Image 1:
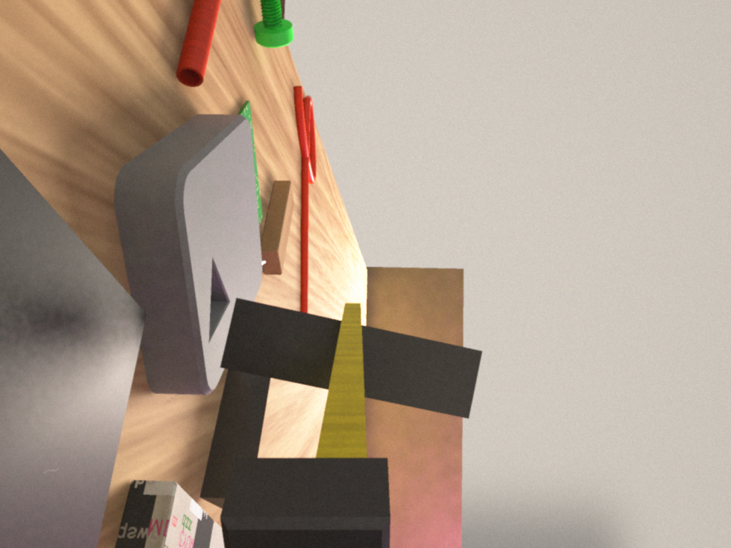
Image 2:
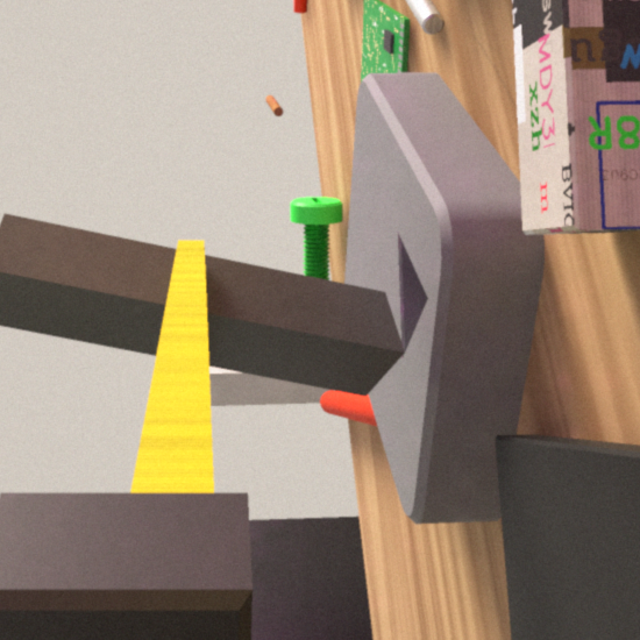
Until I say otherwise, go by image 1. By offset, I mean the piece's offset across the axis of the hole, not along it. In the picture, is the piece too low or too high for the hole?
It's too low in the picture.

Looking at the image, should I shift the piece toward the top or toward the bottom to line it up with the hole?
Shift it toward the top of the image.

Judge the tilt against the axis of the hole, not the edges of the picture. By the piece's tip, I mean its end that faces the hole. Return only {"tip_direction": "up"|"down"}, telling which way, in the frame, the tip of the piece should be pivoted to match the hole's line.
{"tip_direction": "down"}

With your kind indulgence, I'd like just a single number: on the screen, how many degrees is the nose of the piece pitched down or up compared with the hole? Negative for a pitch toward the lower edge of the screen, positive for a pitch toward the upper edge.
+10.9°

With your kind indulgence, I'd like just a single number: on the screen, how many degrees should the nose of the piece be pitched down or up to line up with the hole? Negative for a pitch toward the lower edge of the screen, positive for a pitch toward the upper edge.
-10.9°

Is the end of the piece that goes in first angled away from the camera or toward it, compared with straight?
toward

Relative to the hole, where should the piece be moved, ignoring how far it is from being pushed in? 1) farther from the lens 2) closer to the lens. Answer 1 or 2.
1

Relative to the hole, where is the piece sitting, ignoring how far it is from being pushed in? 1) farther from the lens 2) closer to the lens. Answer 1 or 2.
2
